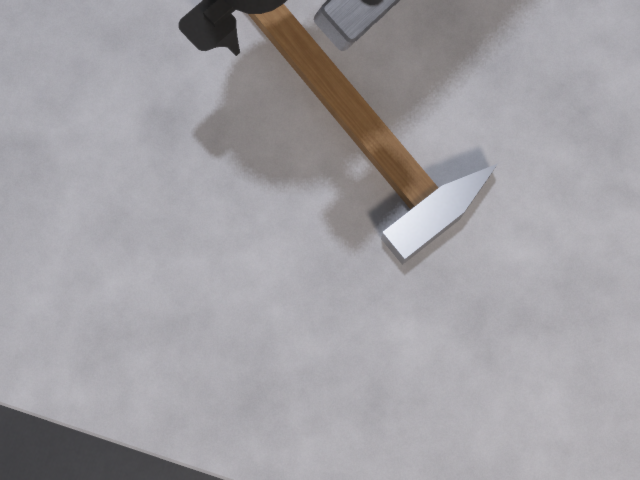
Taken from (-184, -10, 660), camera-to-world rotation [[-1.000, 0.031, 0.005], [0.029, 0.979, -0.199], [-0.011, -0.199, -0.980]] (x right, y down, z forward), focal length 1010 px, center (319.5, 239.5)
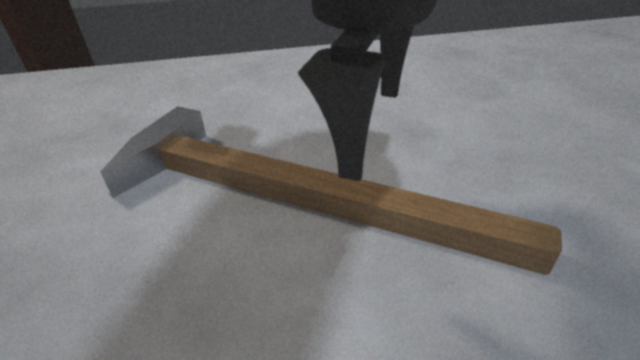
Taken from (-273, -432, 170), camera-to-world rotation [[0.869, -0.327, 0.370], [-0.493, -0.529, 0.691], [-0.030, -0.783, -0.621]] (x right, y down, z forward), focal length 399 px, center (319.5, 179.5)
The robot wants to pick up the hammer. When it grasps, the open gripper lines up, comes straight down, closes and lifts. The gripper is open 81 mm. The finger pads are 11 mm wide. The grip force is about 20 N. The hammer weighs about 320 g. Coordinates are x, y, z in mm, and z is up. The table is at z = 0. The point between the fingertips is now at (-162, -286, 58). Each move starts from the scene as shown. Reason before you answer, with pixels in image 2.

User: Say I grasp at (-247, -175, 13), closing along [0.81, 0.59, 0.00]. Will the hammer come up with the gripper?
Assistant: Open fingertips: (139, 183) and (215, 123)
Their height above the table: 13 mm
Way in: clear.
The fingers overlap it by 4 mm from their tips.
Width at the pads: 19 mm
Once gripped, the pads press on it head-on.
Weight: about 320 g
Center of mass: (185, 150), 3 mm horizontally from the middle of where it's gripped
The pads can hold that.
Answer: Yes.

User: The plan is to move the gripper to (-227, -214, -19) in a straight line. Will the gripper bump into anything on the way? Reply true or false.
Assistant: Path of the gripper's tip: (372, 130) to (233, 204)
Height above the table: 58 mm to -19 mm
After 94 mm, a finger hits the table at (290, 155).
Answer: true

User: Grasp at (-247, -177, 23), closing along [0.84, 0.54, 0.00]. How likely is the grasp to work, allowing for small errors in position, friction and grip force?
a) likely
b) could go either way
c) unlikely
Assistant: Open fingertips: (131, 171) and (214, 113)
Their height above the table: 23 mm
Way in: clear.
Between the pads: nothing. They close 6 mm short of it.
Answer: c

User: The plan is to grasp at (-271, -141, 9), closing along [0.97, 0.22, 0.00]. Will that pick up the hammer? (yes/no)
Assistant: Open fingertips: (82, 164) and (186, 122)
Their height above the table: 9 mm
Way in: a finger hits the hammer at (185, 110).
Answer: no

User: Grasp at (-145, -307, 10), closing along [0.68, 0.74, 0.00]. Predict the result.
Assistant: Open fingertips: (408, 262) and (415, 168)
Their height above the table: 10 mm
Way in: clear.
The fingers overlap it by 7 mm from their tips.
Width at the pads: 21 mm
Once gripped, the pads press on it about 10° from head-on.
Weight: about 320 g
Center of mass: (185, 150), 167 mm horizontally from the middle of where it's gripped
That's more twist than the pads can resist.
Answer: It swings in the fingers, since they grip too far from its center of mass.

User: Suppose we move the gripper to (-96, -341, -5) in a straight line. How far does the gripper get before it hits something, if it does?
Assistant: Path of the gripper's tip: (372, 130) to (511, 232)
Height above the table: 58 mm to -5 mm
After 99 mm, a finger hits the table at (508, 182).
Answer: About 99 mm
